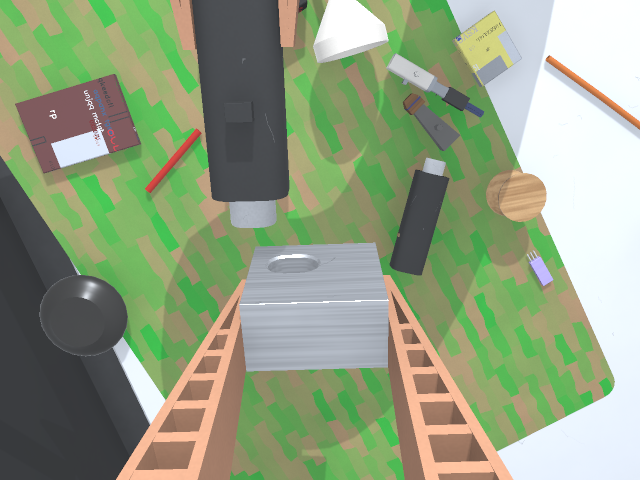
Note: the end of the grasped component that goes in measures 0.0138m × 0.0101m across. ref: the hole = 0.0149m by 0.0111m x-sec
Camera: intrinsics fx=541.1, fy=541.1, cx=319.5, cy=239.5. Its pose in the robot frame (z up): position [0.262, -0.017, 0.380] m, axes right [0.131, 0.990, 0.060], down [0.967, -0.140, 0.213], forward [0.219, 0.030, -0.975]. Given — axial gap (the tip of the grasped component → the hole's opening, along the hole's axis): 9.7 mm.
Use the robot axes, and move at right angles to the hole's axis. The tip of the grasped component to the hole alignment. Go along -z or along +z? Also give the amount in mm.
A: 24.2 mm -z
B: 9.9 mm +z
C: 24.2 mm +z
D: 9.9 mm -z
B
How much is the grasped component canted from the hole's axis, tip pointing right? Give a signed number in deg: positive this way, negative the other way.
-1
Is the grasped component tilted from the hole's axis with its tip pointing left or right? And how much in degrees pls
1° left
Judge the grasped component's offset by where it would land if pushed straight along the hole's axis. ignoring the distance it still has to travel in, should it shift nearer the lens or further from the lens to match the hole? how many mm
nearer the lens, 10.5 mm
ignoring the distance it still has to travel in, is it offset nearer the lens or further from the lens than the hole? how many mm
further from the lens, 10.5 mm
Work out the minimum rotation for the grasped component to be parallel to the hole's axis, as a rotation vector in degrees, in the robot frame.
[0, 2, 1]
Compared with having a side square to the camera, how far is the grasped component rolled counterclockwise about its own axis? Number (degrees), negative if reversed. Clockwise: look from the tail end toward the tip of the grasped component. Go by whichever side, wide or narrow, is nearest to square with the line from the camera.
-8
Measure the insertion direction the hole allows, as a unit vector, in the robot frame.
[0.98, -0.08, -0.18]
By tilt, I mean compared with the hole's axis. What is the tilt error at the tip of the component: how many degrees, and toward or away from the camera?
2° toward the camera
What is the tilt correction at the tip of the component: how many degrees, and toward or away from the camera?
2° away from the camera
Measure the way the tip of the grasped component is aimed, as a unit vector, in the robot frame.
[0.99, -0.09, -0.14]
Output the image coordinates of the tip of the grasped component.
(253, 222)
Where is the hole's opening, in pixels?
(293, 263)
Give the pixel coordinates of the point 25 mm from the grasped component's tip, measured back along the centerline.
(247, 140)
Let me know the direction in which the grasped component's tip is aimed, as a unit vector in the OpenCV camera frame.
[0.03, 0.94, 0.35]
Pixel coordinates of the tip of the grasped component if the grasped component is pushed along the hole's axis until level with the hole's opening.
(256, 251)
